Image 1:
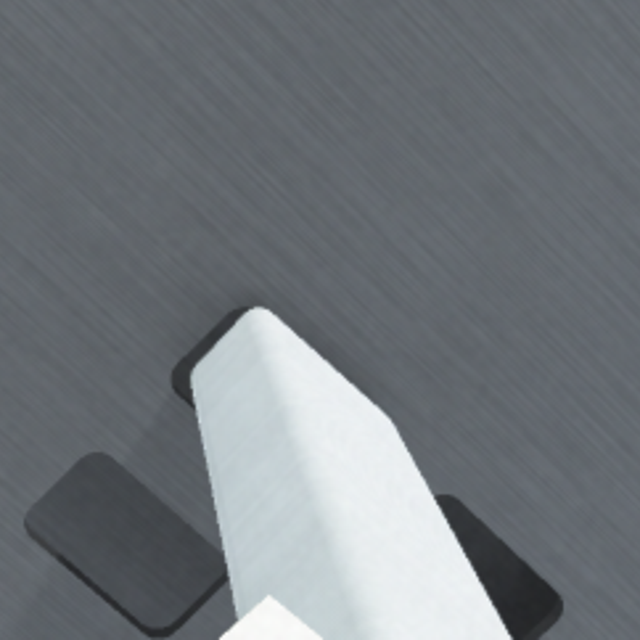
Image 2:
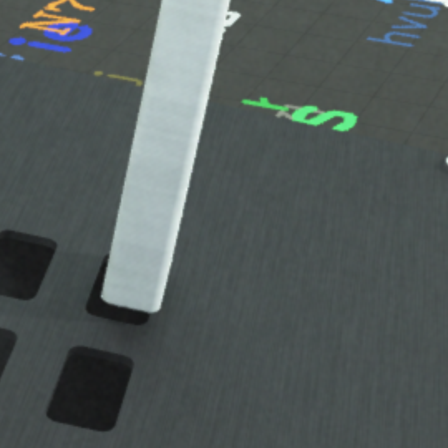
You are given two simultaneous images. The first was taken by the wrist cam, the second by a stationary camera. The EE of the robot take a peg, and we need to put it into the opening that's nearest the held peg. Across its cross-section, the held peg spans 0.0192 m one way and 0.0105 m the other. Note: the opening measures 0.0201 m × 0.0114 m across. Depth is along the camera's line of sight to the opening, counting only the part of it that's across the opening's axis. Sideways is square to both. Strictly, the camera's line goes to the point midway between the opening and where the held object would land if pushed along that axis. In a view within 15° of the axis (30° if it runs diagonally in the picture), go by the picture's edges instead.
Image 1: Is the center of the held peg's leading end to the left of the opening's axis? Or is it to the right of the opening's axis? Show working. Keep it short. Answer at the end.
Tip at [291, 402], opening at [273, 404]
Gap along the axis ≈ 2.0 mm
Pushed straight in, it lands at [288, 393]
Its miss has a component of 17.6 px to the right
Scale that way ≈ 10.22 px/mm
Offset = 17.6 / 10.22 = 1.7 mm
Answer: Right
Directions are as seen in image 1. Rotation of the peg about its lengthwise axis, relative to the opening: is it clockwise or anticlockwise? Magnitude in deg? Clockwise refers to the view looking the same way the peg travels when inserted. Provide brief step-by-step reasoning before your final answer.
Across its tip, its midline runs from [259, 436] to [324, 367]
Matched to the opening, that would run from [258, 435] to [325, 368]
So it's rolled about 2° anticlockwise
Answer: Anticlockwise, 2 degrees
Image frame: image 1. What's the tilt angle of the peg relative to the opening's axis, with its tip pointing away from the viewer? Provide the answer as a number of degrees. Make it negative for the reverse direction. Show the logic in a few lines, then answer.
Tip at [291, 402]
30 mm back along its center line: [347, 548]
If it were straight, that would be at [359, 572]
The difference has a component of 25.8 px toward the viewer
At about 11.92 px/mm, that's 25.8 / 11.92 = 2.2 mm
Its rear end leans asin(2.2 / 30) = 4° that way, so its tip points away from the viewer
Answer: +4
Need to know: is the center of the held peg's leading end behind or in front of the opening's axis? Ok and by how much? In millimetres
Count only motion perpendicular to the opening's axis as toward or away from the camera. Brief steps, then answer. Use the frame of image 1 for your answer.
Image 1: tip at [291, 402], opening at [273, 404]
Image 2: tip at [136, 282], opening at [125, 288]
Let g be the gap along the axis, d the offset away from image 1's camera, and s the offset to the right in image 1
s ≈ 1.7 mm
In image 1 it looks 0.3 mm out along the axis: 0.45 g + 0.9 d - 0.01 s = 0.3
In image 2 it looks 1.4 mm out along the axis: 0.81 g - 0.51 d - 0.29 s = 1.4
Solving: g = 1.9 mm, d = -0.6 mm
Answer: In front, 0.6 mm
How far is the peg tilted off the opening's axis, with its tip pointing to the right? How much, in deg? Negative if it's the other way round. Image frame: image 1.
0
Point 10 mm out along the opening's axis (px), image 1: [291, 452]
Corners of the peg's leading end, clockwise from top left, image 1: [257, 307], [390, 426], [325, 494], [191, 377]
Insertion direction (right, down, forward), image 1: [-0.11, -0.17, 0.98]
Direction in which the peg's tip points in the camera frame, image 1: [-0.08, -0.11, 0.99]
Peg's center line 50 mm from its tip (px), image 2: [190, 30]
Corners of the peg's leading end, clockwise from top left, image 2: [119, 251], [167, 262], [154, 313], [103, 302]
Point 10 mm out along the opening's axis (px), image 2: [133, 242]
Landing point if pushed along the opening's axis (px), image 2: [134, 290]
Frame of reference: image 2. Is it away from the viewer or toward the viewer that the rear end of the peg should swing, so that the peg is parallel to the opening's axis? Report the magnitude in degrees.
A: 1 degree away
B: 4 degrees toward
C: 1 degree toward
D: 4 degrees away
B
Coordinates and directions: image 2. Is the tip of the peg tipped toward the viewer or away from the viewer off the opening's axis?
Toward
